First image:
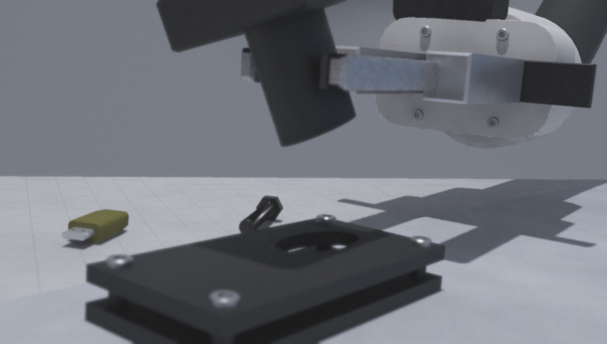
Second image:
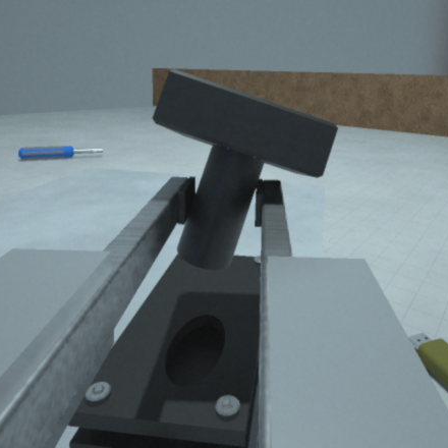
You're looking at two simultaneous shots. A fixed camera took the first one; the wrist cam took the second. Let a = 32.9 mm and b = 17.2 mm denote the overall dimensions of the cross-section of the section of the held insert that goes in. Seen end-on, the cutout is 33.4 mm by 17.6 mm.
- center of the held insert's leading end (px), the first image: [319, 129]
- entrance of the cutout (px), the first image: [318, 241]
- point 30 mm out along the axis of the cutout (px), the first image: [326, 139]
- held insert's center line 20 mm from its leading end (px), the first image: [298, 62]
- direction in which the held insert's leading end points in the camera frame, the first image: [0.30, 0.94, 0.18]
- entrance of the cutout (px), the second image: [196, 345]
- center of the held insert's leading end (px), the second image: [205, 253]
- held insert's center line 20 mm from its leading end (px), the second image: [225, 191]
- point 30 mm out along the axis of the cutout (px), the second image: [196, 259]
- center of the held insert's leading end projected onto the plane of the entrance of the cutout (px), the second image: [204, 346]
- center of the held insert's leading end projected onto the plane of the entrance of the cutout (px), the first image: [311, 239]

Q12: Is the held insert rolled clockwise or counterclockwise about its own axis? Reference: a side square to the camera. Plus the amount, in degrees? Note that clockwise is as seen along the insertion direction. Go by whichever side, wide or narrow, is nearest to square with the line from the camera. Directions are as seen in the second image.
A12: 1.8° clockwise

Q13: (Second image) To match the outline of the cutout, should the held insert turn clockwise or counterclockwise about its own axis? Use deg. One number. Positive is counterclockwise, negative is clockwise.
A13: -5.5

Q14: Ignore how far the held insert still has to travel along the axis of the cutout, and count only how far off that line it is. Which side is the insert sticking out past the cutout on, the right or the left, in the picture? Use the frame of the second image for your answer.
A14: right

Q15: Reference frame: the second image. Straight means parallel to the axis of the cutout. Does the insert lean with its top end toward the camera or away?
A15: away

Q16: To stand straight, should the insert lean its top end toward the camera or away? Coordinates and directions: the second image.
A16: toward
